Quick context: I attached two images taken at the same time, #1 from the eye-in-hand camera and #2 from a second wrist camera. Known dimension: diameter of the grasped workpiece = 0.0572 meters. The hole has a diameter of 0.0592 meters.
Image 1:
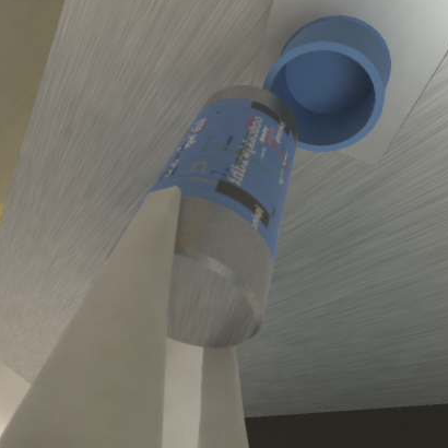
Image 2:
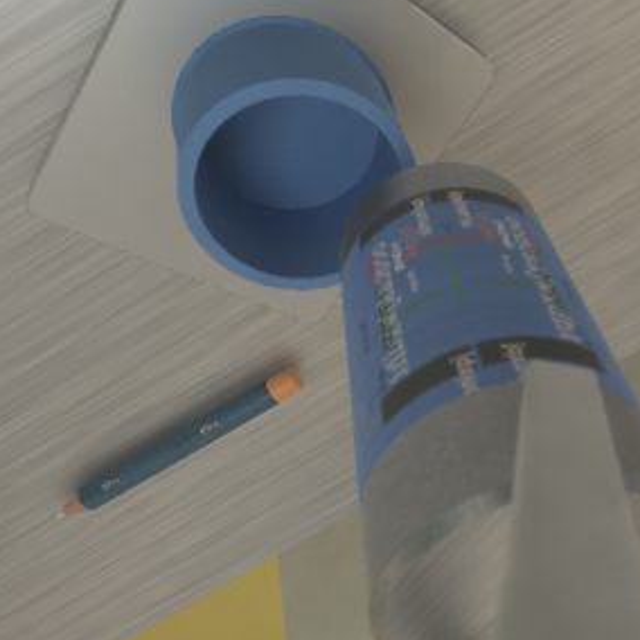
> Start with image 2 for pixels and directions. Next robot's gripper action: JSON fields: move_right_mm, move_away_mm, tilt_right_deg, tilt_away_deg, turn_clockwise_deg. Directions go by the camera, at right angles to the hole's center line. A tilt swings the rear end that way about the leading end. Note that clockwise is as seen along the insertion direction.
{"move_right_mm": -31.8, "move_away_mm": -13.2, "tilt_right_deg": 4, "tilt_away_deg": 5, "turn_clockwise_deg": 0}
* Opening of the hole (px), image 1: (318, 101)
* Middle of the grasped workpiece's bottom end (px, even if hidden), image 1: (246, 131)
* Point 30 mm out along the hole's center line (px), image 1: (309, 125)
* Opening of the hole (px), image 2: (304, 194)
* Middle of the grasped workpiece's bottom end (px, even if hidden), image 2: (443, 255)
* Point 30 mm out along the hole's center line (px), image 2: (316, 248)
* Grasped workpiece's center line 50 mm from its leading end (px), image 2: (475, 362)
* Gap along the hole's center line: 31.6 mm
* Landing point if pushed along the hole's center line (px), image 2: (418, 201)
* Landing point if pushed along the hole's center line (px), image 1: (262, 107)
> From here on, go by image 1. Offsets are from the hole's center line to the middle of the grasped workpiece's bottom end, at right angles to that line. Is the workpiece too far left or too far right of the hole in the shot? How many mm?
Left, 28.4 mm
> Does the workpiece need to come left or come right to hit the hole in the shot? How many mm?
Right, 28.4 mm
